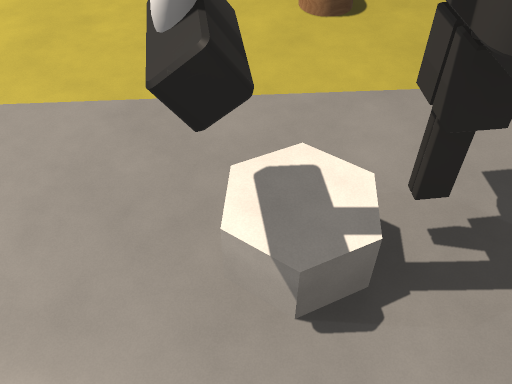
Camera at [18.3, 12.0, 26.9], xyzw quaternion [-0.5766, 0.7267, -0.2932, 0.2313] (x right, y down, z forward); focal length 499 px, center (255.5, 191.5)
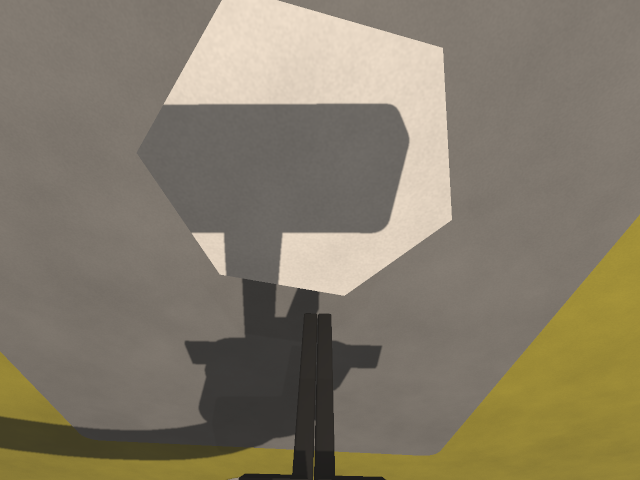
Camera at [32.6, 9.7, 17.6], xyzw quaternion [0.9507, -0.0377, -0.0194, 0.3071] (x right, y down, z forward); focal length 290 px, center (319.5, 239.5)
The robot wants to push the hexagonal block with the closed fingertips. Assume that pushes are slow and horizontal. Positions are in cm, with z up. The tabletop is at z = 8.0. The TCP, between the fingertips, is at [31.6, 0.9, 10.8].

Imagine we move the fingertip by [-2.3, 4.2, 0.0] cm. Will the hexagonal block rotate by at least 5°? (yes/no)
yes
